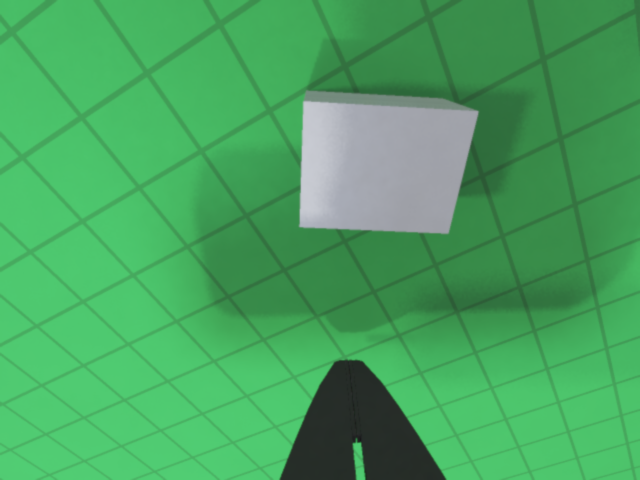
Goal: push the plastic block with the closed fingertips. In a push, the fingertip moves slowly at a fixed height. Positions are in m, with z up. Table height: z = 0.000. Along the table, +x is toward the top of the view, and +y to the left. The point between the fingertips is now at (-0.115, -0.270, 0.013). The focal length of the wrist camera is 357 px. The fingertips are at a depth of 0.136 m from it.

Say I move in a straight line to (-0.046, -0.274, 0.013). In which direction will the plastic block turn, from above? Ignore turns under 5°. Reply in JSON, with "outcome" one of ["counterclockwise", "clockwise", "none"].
{"outcome": "none"}

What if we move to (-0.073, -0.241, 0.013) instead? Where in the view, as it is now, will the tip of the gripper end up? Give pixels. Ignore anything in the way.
(263, 271)

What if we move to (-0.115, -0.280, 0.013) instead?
(372, 362)

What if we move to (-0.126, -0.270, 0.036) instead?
(352, 438)

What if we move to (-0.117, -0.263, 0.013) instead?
(328, 366)
